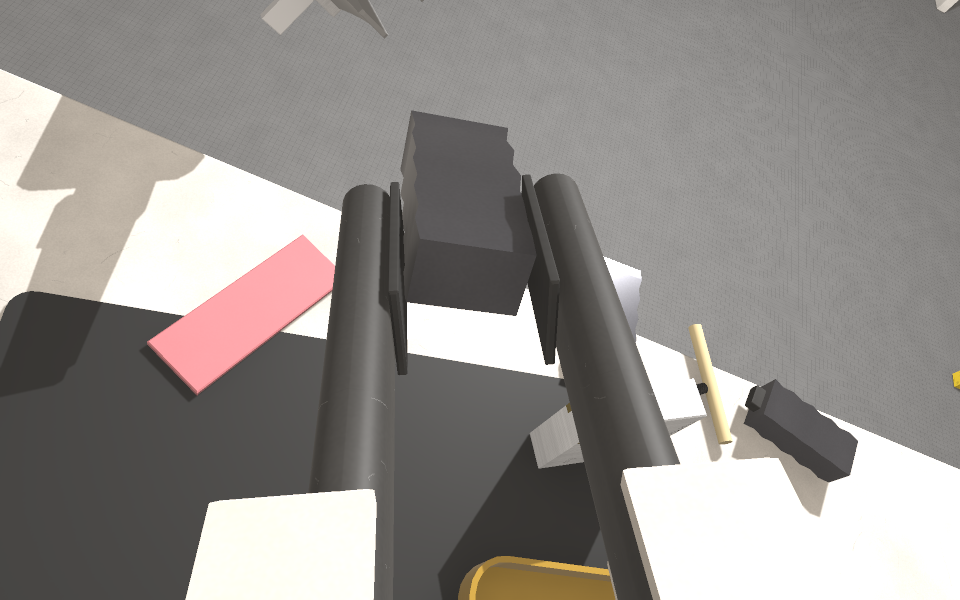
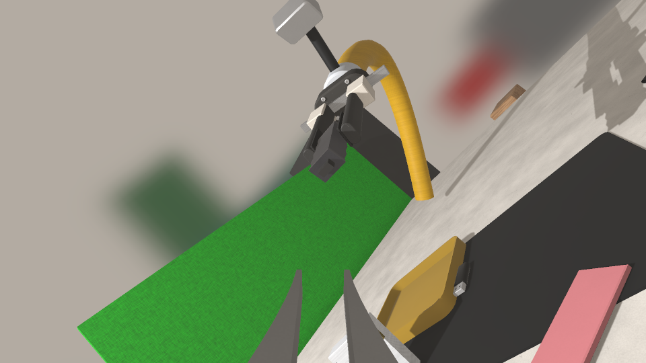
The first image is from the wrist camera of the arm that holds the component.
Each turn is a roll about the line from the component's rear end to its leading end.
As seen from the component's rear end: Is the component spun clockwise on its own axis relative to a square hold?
yes

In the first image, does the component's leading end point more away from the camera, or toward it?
away

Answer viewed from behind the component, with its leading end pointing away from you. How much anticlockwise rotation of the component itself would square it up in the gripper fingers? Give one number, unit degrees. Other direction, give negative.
+14.1

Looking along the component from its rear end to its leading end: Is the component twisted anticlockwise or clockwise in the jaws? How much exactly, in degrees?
14.1° clockwise
